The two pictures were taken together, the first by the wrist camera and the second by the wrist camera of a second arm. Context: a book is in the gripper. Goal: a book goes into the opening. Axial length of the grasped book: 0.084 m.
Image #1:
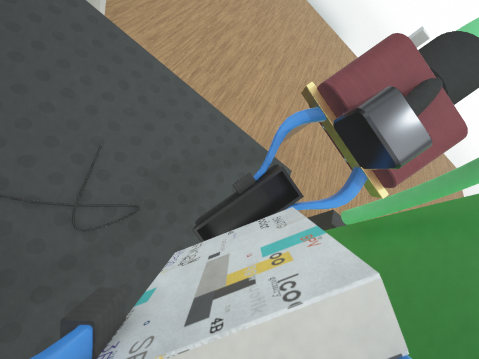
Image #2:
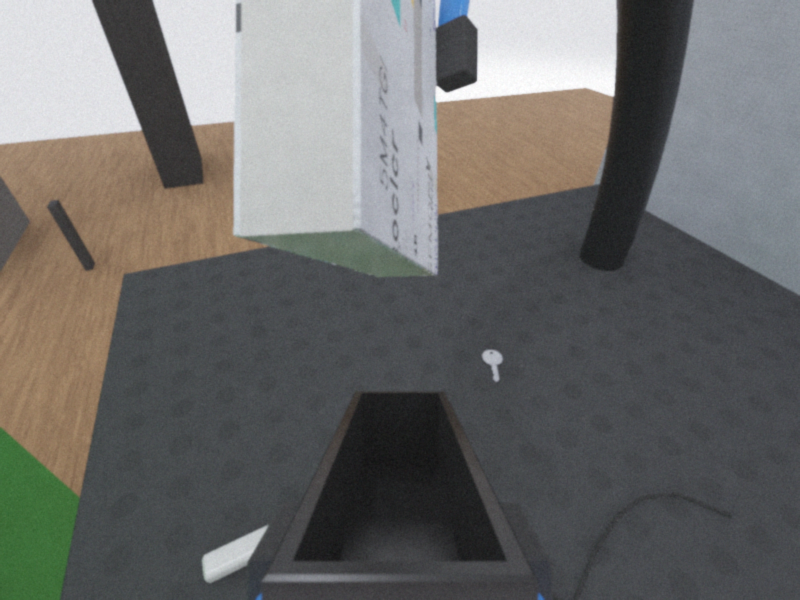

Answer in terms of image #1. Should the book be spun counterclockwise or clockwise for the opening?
Counterclockwise

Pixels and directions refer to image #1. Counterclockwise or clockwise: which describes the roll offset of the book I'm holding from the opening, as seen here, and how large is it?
Clockwise, 14°.

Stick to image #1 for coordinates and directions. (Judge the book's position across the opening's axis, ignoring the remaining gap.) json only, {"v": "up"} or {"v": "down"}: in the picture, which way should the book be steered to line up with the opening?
{"v": "up"}

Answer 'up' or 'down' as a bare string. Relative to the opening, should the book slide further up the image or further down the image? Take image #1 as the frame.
up

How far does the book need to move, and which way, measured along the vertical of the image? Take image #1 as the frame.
12 mm toward the top

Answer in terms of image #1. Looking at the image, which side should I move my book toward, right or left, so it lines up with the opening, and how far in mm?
Right, 6 mm

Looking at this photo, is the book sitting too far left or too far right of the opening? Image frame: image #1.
It's sitting too far left.

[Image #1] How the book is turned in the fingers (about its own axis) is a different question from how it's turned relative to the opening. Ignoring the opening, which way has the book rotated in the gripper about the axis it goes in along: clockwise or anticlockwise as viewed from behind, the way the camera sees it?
anticlockwise

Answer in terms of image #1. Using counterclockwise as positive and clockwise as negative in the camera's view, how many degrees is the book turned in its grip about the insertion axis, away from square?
+23°
